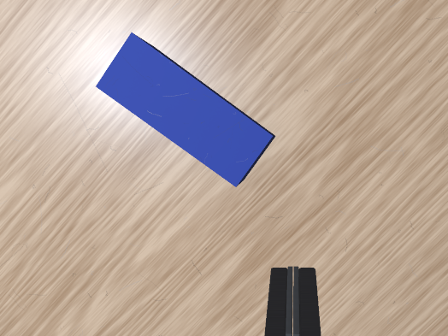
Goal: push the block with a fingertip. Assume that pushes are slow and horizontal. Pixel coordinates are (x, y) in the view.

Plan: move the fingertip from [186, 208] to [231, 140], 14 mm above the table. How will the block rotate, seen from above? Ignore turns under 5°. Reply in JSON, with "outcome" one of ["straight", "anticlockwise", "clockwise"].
{"outcome": "anticlockwise"}
